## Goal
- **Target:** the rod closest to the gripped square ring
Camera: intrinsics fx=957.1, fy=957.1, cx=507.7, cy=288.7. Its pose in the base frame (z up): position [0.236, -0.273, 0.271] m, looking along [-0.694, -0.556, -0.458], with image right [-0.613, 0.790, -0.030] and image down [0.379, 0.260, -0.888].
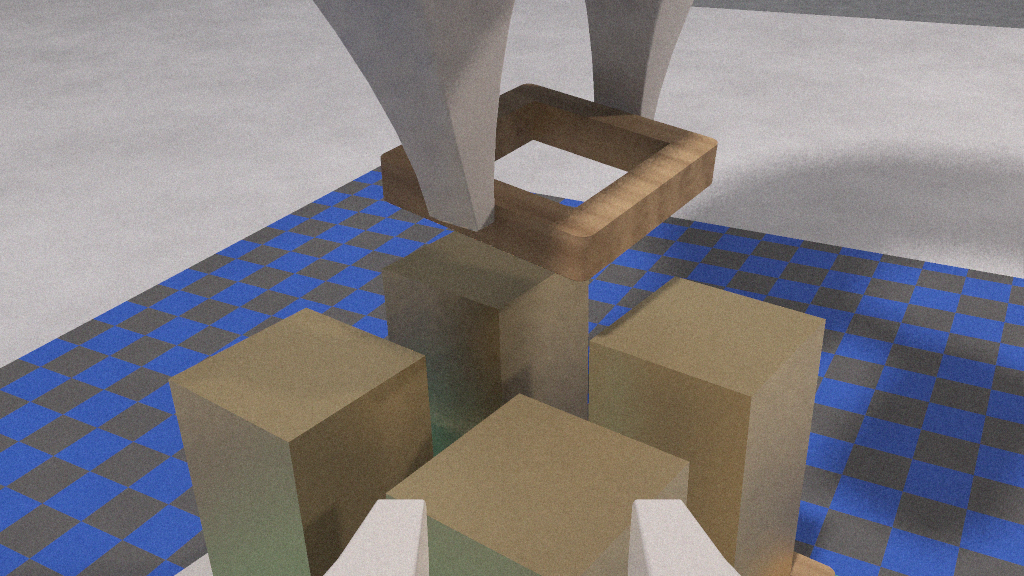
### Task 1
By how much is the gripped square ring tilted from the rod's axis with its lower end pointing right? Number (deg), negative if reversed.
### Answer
-2

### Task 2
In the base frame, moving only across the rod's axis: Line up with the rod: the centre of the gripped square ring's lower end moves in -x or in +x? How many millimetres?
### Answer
-x, 0.2 mm

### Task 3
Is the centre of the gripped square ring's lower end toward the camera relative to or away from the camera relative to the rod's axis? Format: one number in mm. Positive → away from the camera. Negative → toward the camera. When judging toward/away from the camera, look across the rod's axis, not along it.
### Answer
-8.2

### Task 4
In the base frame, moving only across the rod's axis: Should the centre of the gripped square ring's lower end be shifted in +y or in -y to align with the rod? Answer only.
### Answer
-y

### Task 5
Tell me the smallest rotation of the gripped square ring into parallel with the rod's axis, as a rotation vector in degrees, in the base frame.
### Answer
[6, -4, 0]

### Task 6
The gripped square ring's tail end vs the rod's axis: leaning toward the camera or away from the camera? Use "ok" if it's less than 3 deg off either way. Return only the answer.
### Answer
toward

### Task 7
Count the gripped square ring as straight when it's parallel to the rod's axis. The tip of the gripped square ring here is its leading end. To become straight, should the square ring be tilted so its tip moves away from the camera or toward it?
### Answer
It should be tilted so its tip moves toward the camera.

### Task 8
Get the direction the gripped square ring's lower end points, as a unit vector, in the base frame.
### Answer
[-0.07, -0.11, -0.99]

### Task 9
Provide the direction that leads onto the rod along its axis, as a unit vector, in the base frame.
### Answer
[0.00, 0.00, -1.00]

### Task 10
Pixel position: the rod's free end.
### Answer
(486, 260)

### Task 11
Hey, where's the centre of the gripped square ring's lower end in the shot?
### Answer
(550, 190)

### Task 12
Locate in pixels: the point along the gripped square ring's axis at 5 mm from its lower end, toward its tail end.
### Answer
(551, 160)

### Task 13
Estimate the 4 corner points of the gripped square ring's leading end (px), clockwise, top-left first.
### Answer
(378, 200), (526, 119), (716, 182), (583, 286)

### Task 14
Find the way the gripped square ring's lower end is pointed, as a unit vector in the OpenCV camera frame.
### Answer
[-0.01, 0.83, 0.56]

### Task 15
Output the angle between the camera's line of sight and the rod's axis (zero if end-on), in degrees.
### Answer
65 deg

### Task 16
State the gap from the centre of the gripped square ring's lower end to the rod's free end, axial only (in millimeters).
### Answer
15.1 mm

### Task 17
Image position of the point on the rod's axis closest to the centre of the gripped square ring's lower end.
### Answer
(482, 173)

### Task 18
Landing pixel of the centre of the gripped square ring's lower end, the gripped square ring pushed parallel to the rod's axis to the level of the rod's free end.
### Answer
(551, 281)
